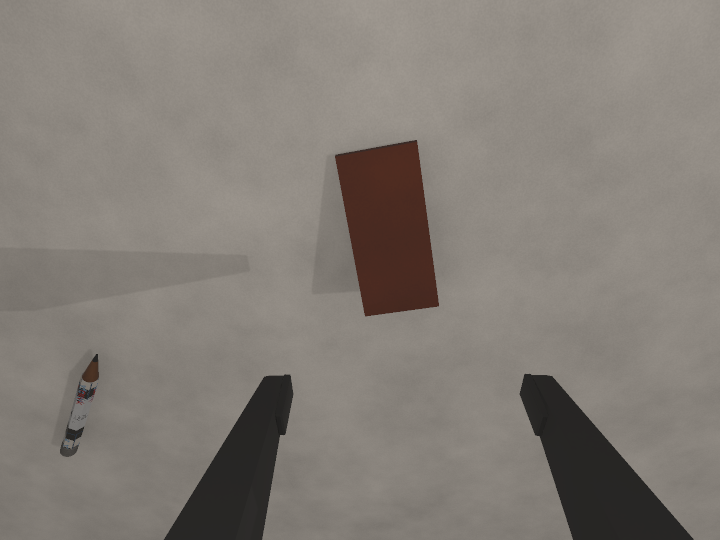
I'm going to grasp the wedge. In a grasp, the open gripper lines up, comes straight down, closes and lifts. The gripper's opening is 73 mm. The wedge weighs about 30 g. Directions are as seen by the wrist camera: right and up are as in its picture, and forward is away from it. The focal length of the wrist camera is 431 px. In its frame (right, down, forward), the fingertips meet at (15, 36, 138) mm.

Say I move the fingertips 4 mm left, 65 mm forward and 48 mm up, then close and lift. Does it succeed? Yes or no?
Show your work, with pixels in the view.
Open fingertips: (304, 246) and (459, 244)
Their height above the table: 8 mm
Way in: clear.
The fingers overlap it by 9 mm from their tips.
Width at the pads: 37 mm
Once gripped, the pads press on it about 10° from head-on.
Weight: about 30 g
Center of mass: (392, 247), 2 mm horizontally from the middle of where it's gripped
The pads can hold that.
Answer: Yes
